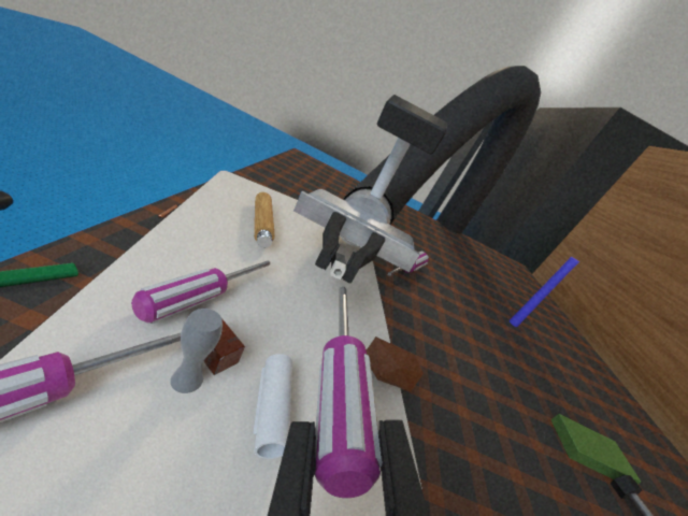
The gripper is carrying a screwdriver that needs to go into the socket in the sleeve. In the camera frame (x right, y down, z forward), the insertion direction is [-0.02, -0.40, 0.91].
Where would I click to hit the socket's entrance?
[337, 272]
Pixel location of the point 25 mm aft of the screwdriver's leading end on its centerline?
[343, 312]
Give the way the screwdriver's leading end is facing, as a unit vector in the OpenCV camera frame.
[-0.04, -0.44, 0.90]
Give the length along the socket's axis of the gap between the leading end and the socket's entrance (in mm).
7.6
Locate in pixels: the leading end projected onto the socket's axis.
[337, 277]
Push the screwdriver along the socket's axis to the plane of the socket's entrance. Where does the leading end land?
[342, 283]
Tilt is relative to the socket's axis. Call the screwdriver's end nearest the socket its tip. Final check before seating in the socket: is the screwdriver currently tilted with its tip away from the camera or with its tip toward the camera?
It is tilted with its tip 2° toward the camera.
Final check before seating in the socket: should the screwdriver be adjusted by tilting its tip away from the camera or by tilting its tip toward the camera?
It should be adjusted by tilting its tip 2° away from the camera.
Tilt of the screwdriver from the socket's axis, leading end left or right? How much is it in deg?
1° left
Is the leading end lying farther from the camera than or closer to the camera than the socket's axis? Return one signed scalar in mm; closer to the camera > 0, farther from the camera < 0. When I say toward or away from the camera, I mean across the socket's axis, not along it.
-8.9
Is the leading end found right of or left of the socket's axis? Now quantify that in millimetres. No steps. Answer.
3.3 mm right
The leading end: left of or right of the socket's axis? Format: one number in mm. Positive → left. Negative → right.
-3.3
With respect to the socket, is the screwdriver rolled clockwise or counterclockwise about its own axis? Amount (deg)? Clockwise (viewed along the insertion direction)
Can't tell exactly from this view: probably between 16° clockwise and 20° counterclockwise. I'd look again from closer, or from another side.
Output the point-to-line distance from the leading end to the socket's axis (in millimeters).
9.4
